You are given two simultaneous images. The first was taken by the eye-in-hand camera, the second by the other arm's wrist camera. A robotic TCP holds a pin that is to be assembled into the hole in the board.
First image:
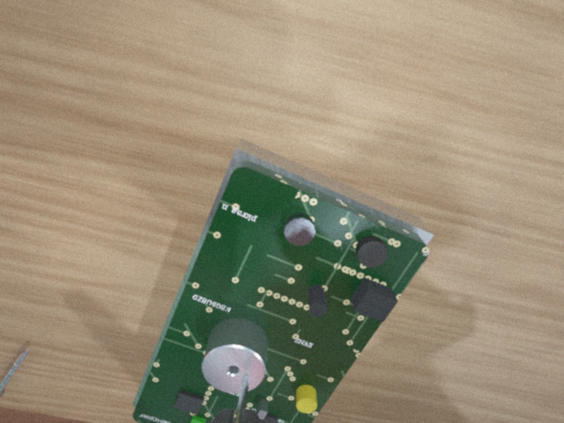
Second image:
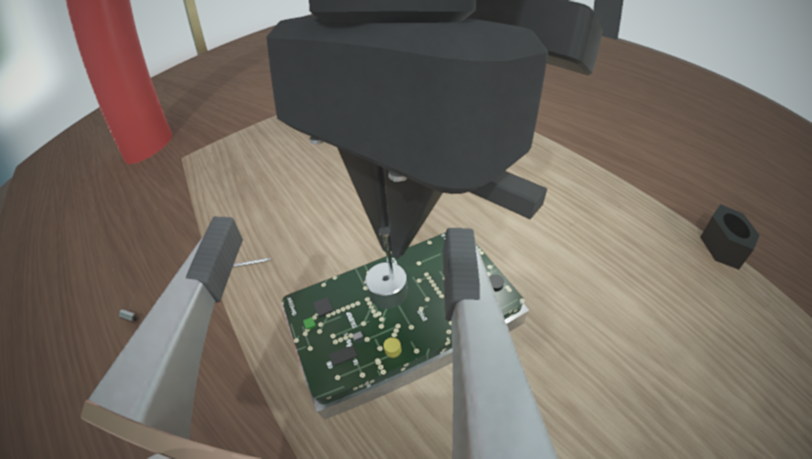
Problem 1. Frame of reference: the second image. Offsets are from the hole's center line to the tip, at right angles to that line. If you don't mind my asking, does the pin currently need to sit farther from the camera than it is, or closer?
farther
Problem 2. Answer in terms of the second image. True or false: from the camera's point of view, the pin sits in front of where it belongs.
True
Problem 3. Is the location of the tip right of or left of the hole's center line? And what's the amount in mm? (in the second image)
Right, 2.8 mm
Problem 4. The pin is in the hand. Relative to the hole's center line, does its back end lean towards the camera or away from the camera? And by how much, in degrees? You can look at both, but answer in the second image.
Away, 1°
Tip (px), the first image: (247, 370)
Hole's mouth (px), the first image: (233, 371)
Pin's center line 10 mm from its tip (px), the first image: (242, 402)
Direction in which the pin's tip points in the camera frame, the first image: [0.03, -0.39, 0.92]
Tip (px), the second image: (392, 281)
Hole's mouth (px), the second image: (385, 277)
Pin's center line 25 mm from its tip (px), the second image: (386, 239)
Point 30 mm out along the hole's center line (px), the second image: (376, 227)
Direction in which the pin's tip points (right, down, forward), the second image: [0.06, 0.74, 0.67]
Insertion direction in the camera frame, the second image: [0.06, 0.73, 0.68]
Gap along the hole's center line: 0.2 mm
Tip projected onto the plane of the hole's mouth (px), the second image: (392, 281)
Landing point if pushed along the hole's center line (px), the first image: (247, 369)
